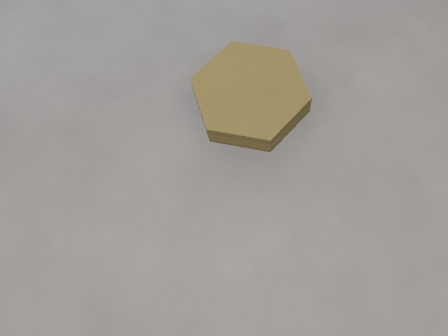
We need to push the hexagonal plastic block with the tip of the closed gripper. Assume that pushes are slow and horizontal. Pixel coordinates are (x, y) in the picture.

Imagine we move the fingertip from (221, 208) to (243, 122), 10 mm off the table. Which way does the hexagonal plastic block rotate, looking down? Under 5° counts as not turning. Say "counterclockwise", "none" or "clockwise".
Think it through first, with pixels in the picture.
In the picture, it goes mostly up.
The center of mass is at (250, 94).
The push's line passes through the center of mass.
Pushing up, through the center of mass, slides it with almost no turn.
Answer: none
